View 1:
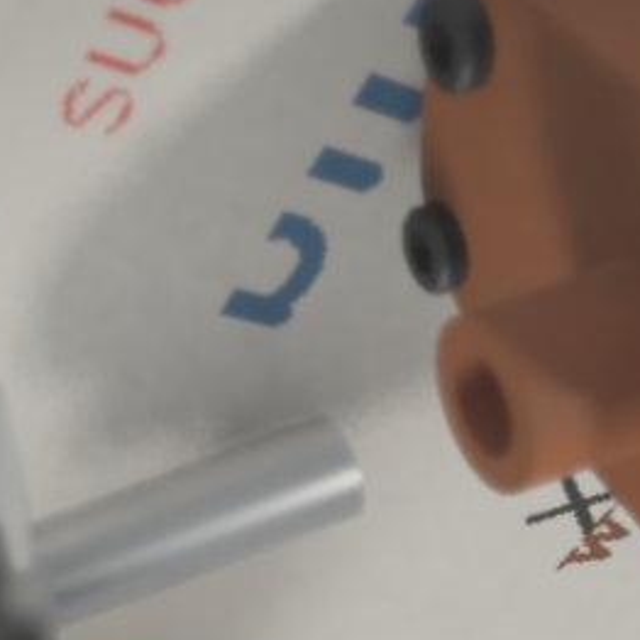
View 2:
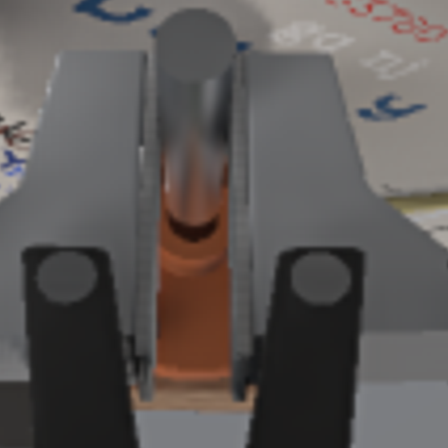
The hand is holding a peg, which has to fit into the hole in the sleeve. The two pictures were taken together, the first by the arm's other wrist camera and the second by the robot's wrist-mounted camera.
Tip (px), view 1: [339, 466]
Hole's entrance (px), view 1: [482, 406]
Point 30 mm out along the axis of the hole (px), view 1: [24, 564]
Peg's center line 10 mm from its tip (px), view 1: [186, 522]
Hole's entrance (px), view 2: [193, 216]
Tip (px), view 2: [194, 199]
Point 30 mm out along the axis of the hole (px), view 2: [204, 136]
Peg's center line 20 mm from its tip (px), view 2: [194, 142]
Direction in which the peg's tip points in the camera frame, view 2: [-0.01, 0.37, 0.93]
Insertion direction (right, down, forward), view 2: [-0.04, 0.37, 0.93]
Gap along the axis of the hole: 10 mm
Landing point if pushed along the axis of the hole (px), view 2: [191, 220]
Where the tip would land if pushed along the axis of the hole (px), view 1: [487, 415]
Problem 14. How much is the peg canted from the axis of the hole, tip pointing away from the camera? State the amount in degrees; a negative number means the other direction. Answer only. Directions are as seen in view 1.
-1
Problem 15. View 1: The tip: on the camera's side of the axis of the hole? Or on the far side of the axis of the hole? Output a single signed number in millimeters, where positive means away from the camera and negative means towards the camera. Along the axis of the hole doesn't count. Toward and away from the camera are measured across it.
0
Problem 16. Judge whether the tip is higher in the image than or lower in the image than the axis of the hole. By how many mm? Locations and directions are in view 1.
1 mm lower
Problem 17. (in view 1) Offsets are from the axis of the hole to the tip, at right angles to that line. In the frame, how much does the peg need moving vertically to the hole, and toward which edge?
1 mm, toward the top edge
